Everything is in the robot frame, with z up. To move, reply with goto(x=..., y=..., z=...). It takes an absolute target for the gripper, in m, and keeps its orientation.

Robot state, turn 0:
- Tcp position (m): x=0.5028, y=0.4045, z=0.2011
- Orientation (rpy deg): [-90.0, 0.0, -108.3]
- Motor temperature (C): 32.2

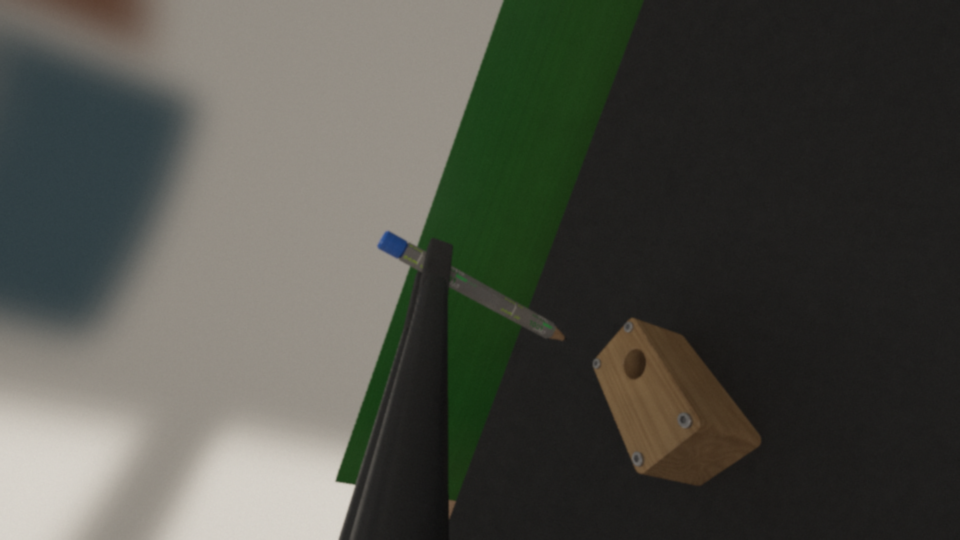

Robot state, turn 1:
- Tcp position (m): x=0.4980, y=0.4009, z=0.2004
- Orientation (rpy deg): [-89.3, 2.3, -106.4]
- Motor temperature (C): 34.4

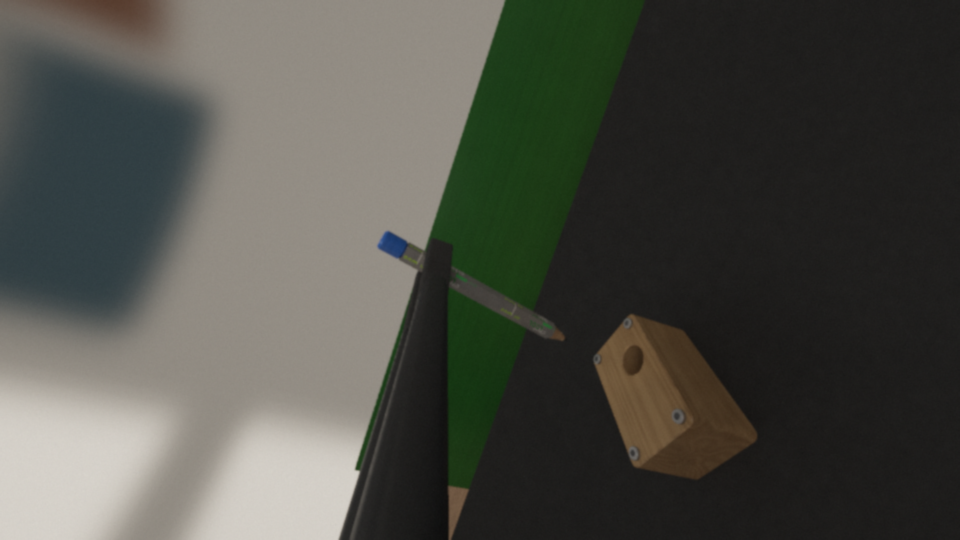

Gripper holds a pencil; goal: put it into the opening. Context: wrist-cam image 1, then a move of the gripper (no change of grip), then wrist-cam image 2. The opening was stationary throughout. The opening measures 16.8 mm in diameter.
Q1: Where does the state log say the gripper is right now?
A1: x=0.4980, y=0.4009, z=0.2004
